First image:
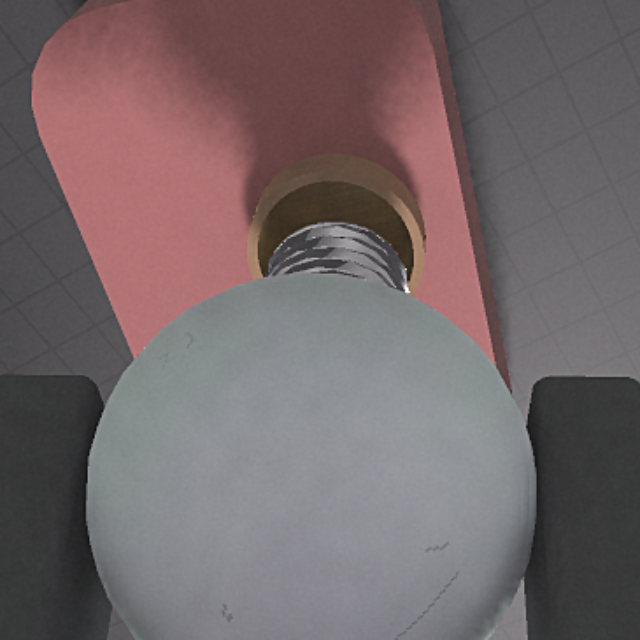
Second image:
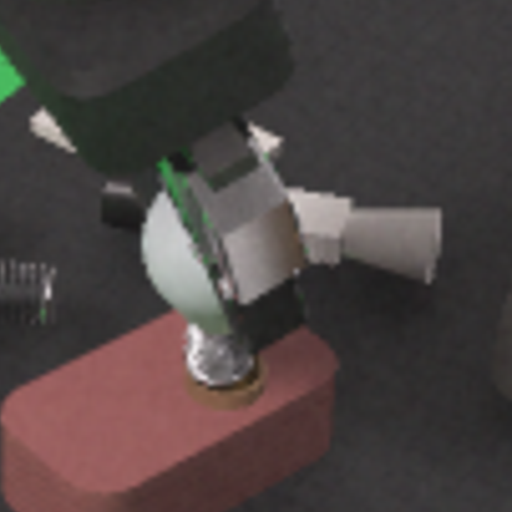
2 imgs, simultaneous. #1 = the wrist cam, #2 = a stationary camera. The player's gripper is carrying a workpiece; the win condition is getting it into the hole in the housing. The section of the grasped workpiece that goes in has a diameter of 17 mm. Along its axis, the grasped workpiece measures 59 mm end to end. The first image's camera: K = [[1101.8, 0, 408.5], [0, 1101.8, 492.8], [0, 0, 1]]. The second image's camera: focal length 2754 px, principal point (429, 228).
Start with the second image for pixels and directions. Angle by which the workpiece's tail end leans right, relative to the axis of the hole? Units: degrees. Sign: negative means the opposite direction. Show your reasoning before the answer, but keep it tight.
Leading end at (218, 363)
10 mm back along its center line: (219, 333)
If it were straight, that would be at (219, 332)
The difference has a component of 0.0 px right
At about 4.04 px/mm, that's 0.0 / 4.04 = 0.0 mm
Its tail end leans asin(0.0 / 10) = 0° that way
Answer: 0

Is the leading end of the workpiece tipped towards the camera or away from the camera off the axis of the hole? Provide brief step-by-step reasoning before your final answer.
Leading end at (218, 363)
10 mm back along its center line: (219, 333)
If it were straight, that would be at (219, 332)
The difference has a component of 0.9 px towards the camera
At about 2.58 px/mm, that's 0.9 / 2.58 = 0.3 mm
Its tail end leans asin(0.3 / 10) = 2° that way, so its leading end points away from the camera
Answer: away

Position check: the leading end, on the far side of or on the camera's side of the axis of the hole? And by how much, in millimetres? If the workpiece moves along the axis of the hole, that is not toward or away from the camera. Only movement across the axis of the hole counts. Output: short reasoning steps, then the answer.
The second image: leading end at (218, 363), hole at (225, 368)
The first image: leading end at (336, 284), hole at (335, 256)
Let g be the gap along the axis, d the offset away from the second image's camera, and s the offset to the right in the second image
s ≈ -1.8 mm
In the second image it looks 1.2 mm out along the axis: 0.76 g + 0.65 d = 1.2
In the first image it looks 0.7 mm across the axis (right is positive): -0.96 d + 0.3 s = 0.7
Solving: g = 2.7 mm, d = -1.3 mm
Answer: camera's side, 1.3 mm

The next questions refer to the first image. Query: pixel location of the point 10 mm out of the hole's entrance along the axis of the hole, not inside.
(328, 296)

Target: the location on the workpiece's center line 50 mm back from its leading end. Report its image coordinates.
(307, 581)

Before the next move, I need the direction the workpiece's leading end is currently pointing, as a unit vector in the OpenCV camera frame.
[0.00, -0.62, 0.78]

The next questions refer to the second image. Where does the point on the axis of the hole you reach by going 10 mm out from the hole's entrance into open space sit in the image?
(226, 338)

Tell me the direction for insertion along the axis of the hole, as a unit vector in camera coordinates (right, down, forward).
[-0.08, 0.79, 0.61]

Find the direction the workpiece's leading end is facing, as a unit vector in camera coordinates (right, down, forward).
[-0.08, 0.77, 0.64]

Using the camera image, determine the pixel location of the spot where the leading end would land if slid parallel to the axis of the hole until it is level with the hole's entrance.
(218, 371)

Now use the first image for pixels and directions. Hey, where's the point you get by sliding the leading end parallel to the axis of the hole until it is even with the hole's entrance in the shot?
(338, 274)
